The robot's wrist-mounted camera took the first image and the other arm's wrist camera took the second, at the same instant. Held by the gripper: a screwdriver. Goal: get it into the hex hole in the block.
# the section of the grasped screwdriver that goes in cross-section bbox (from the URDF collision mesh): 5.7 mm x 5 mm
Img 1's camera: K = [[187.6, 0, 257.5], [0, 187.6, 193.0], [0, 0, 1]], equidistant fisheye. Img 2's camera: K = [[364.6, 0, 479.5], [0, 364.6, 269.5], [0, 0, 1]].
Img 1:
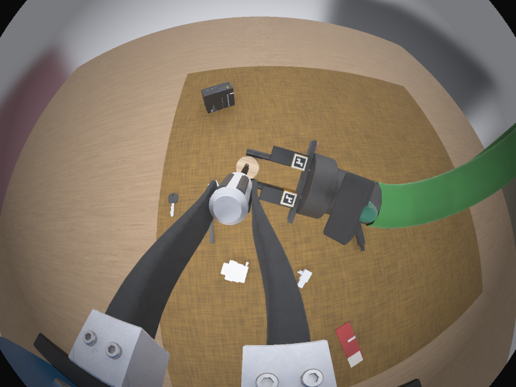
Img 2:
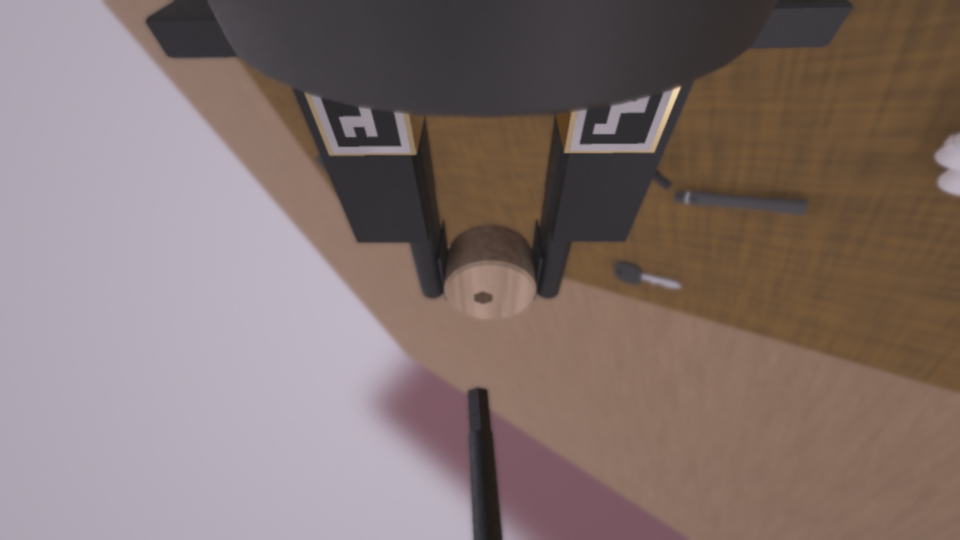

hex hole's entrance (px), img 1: (246, 165)
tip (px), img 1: (246, 167)
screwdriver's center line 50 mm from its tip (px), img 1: (240, 180)
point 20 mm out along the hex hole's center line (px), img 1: (245, 167)
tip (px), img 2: (477, 391)
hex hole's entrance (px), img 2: (483, 297)
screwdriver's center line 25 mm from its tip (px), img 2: (486, 512)
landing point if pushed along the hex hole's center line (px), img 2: (479, 295)
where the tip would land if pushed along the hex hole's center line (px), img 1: (247, 165)
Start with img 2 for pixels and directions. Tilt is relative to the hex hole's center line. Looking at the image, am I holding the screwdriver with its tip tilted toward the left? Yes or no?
Yes
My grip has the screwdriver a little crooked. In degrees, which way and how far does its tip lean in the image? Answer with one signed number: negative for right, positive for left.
5°
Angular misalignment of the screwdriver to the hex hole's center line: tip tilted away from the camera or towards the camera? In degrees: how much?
0°
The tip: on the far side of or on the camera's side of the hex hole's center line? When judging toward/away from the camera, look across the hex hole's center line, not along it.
camera's side
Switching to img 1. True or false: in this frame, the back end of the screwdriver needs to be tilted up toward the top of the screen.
True
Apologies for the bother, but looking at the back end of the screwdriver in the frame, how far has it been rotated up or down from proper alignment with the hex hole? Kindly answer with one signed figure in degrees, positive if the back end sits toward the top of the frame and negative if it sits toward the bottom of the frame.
-5°
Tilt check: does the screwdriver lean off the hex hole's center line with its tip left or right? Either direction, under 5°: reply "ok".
ok
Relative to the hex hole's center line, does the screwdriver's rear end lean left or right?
left
